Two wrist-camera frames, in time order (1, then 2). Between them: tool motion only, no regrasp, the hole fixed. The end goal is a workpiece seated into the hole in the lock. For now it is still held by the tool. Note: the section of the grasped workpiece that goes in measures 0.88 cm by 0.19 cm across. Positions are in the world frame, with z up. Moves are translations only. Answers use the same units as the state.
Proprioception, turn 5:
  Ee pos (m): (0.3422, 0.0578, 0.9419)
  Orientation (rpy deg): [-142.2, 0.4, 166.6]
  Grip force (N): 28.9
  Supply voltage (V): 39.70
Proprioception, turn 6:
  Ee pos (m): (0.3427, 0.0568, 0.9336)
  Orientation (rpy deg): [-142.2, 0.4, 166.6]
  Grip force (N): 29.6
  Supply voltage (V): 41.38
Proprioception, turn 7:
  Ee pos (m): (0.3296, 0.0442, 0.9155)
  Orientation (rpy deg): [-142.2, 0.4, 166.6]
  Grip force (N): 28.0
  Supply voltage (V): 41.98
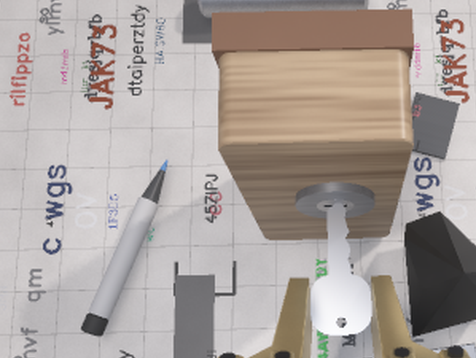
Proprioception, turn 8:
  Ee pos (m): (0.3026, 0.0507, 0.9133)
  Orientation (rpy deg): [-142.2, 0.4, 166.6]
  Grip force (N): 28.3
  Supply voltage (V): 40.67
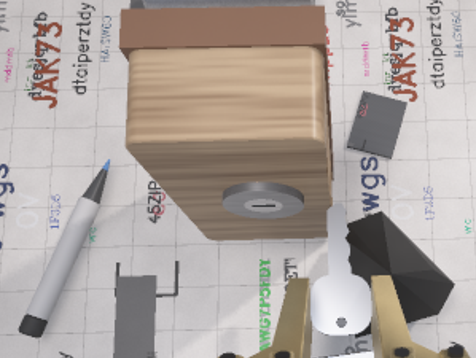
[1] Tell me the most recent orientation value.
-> [-142.2, 0.4, 166.6]
